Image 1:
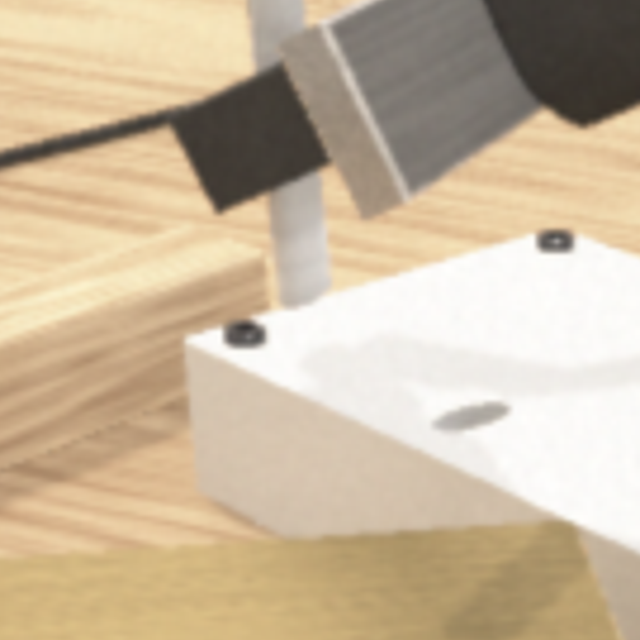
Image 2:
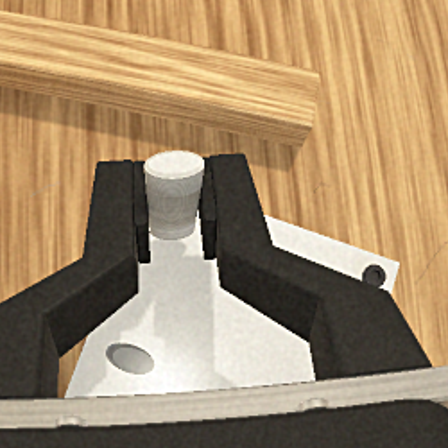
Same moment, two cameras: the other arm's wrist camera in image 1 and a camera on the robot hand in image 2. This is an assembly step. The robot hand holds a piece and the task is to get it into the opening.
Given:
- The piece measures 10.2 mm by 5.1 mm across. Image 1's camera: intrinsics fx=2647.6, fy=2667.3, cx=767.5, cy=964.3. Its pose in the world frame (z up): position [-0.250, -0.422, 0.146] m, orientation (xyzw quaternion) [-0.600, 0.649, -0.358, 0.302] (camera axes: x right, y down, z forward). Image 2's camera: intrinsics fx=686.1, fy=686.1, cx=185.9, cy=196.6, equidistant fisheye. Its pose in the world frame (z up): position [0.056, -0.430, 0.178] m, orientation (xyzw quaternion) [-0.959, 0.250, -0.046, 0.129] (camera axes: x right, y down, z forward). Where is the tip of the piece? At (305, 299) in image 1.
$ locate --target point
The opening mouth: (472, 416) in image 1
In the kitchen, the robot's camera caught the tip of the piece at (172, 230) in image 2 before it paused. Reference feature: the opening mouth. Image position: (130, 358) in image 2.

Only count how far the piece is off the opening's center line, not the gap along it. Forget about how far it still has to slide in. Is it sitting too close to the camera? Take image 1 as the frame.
No
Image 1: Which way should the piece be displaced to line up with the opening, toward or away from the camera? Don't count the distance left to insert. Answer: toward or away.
toward
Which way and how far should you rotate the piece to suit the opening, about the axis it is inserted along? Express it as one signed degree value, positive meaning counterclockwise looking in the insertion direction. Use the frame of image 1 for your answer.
-24°
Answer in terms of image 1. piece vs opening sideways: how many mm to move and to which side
19.6 mm, right
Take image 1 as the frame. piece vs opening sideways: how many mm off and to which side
19.6 mm, left
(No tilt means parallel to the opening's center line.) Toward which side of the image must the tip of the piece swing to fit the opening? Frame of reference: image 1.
Left
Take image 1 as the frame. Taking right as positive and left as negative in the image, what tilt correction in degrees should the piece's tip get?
-2°
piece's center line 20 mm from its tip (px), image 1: (289, 136)
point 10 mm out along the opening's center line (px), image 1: (470, 336)
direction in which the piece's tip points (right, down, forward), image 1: [0.00, 0.84, 0.54]
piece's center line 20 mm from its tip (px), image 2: (173, 202)
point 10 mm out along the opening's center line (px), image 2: (127, 356)
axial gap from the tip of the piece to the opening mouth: 6.2 mm
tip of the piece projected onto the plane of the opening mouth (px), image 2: (172, 236)
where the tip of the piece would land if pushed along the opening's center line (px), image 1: (308, 347)
